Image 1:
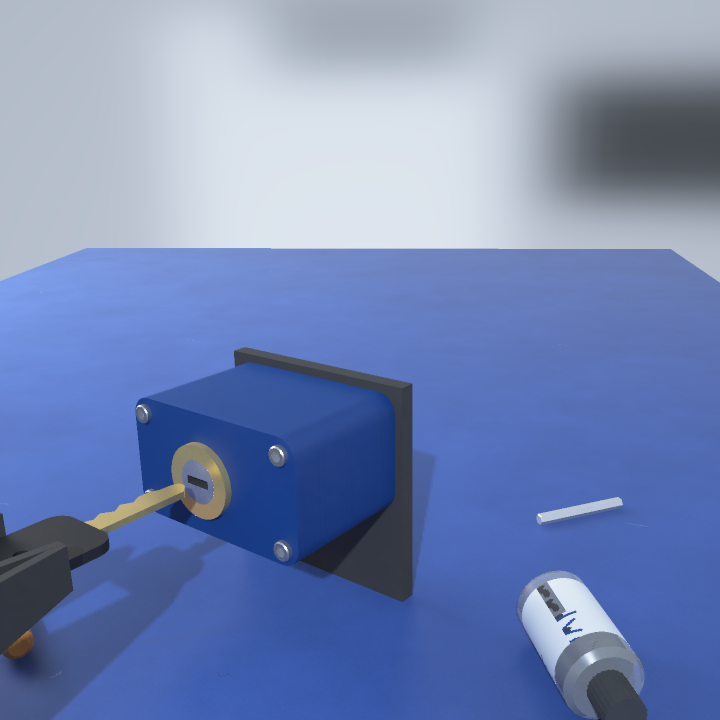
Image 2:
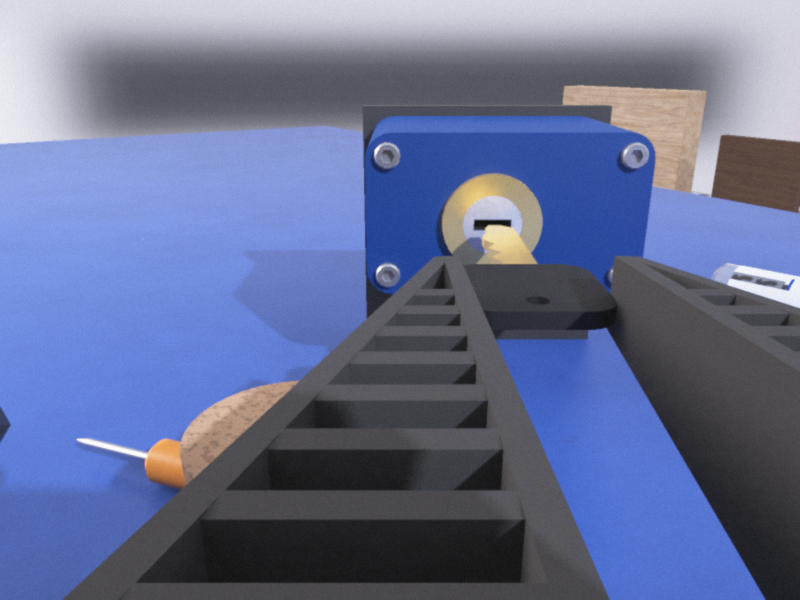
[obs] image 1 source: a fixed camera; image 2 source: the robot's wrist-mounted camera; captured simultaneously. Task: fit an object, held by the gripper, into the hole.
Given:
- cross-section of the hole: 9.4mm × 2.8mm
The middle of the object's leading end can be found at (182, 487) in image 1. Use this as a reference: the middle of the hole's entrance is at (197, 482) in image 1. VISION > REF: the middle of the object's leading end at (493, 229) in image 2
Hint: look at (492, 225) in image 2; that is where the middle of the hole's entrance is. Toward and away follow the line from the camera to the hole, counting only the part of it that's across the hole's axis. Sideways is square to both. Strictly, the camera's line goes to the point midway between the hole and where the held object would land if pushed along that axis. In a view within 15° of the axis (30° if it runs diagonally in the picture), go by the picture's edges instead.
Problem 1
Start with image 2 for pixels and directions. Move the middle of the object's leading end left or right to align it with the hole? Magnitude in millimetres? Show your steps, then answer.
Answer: Tip at (493, 229), hole at (492, 225)
Gap along the axis ≈ 5.8 mm
Pushed straight in, it lands at (490, 223)
Its miss has a component of 1.3 px left
Scale that way ≈ 4.08 px/mm
Offset = 1.3 / 4.08 = 0.3 mm
So: Right, 0.3 mm

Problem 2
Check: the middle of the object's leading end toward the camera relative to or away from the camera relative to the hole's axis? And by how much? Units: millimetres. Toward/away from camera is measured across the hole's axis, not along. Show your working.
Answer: Image 2: tip at (493, 229), hole at (492, 225)
Image 1: tip at (182, 487), hole at (197, 482)
Let g be the gap along the axis, d the offset away from image 2's camera, and s the offset to the right in image 2
s ≈ -0.3 mm
In image 2 it looks 1.1 mm out along the axis: 0.27 g + 0.96 d = 1.1
In image 1 it looks 4.9 mm out along the axis: 0.81 g - 0.58 s = 4.9
Solving: g = 5.8 mm, d = -0.5 mm
So: Toward, 0.5 mm

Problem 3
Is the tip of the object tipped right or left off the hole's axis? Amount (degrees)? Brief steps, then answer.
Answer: Tip at (493, 229)
50 mm back along its center line: (532, 301)
If it were straight, that would be at (532, 301)
The difference has a component of 0.0 px left
At about 5.99 px/mm, that's 0.0 / 5.99 = 0.0 mm
Its tail end leans asin(0.0 / 50) = 0° that way
So: 0 deg

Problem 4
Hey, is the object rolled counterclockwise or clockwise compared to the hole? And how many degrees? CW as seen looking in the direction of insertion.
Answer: 0 deg
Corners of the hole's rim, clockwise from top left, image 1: (187, 474), (207, 481), (208, 490), (188, 482)
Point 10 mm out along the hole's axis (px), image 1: (172, 493)
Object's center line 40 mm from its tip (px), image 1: (68, 538)
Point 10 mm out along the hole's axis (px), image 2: (498, 235)
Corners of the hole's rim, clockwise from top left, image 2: (473, 219), (511, 219), (510, 230), (473, 230)
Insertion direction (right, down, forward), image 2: [0.00, -0.34, 0.94]
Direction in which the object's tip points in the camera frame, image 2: [0.00, -0.34, 0.94]
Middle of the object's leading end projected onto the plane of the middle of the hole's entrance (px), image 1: (196, 481)
